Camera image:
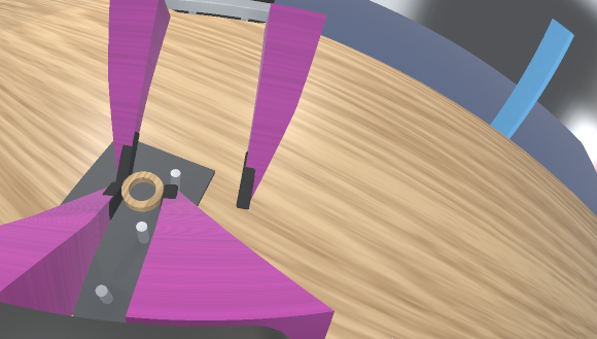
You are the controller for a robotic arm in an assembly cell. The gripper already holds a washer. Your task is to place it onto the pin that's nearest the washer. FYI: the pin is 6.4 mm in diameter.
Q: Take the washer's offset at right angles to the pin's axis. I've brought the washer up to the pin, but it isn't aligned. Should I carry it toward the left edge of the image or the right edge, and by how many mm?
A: The left edge, 3 mm
